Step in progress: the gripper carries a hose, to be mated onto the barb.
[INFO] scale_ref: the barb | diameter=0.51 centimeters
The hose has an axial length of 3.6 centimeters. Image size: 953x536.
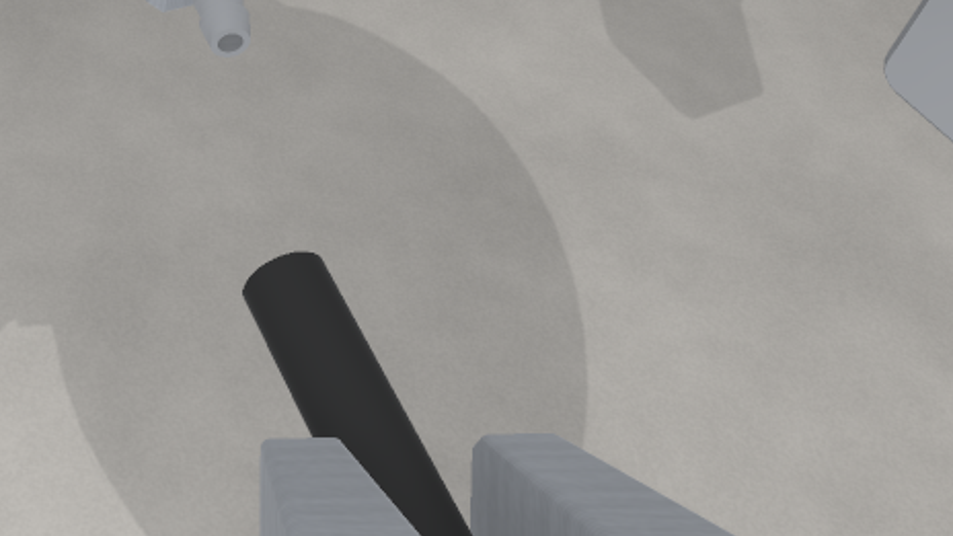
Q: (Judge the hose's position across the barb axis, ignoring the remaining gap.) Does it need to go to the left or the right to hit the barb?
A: right

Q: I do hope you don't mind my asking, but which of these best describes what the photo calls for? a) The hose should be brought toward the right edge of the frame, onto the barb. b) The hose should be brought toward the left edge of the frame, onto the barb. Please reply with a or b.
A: a

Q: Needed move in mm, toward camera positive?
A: 4 mm

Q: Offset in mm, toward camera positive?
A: -4 mm

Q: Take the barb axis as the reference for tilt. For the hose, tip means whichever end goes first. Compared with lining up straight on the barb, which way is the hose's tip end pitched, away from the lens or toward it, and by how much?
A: Toward the lens, 7°

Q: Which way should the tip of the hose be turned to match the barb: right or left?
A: Right

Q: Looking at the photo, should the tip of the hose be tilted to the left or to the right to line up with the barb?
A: To the right.
